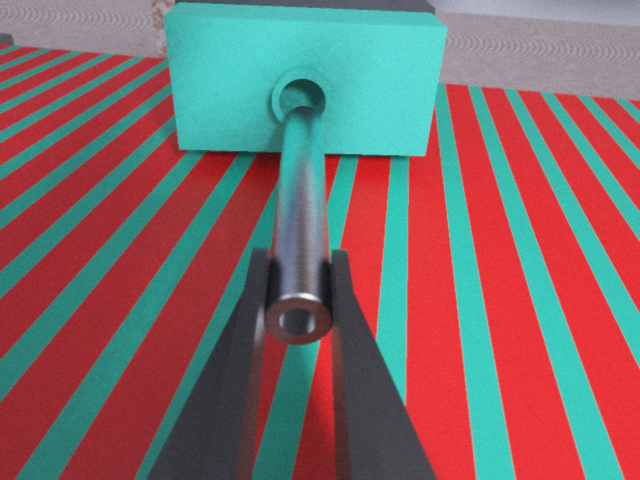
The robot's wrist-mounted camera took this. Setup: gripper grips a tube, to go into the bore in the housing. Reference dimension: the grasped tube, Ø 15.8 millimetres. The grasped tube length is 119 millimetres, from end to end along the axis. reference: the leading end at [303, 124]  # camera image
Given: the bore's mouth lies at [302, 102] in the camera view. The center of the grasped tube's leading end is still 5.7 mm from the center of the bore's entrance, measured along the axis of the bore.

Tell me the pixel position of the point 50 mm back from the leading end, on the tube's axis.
[302, 179]

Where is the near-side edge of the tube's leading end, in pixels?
[303, 105]

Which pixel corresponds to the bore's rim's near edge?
[302, 78]

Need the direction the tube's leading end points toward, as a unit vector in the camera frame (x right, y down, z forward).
[-0.02, -0.56, 0.83]

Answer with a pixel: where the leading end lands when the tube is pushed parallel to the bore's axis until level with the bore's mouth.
[303, 119]

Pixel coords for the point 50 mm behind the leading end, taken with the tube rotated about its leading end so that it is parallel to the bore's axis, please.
[304, 179]

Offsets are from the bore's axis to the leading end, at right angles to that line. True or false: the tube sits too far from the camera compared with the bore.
True

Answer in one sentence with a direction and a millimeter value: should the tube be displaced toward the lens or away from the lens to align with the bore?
It should be displaced 7.4 mm toward the lens.
